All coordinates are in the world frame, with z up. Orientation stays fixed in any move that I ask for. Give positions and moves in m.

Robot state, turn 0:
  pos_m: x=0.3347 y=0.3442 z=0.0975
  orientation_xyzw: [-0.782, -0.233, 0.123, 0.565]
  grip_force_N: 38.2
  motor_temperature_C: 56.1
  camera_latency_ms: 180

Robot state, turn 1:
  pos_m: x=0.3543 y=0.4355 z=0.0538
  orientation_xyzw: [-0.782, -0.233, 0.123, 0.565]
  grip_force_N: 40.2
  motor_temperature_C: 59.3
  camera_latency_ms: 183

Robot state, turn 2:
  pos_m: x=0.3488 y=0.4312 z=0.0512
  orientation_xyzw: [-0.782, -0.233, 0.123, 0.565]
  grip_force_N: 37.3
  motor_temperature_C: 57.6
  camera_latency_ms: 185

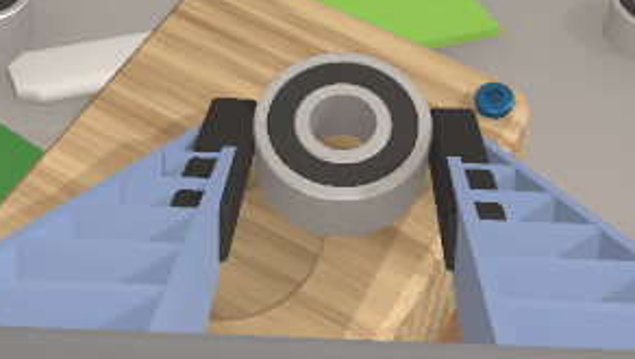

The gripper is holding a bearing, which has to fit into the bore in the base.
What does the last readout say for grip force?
37.3 N

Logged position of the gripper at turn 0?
x=0.3347 y=0.3442 z=0.0975
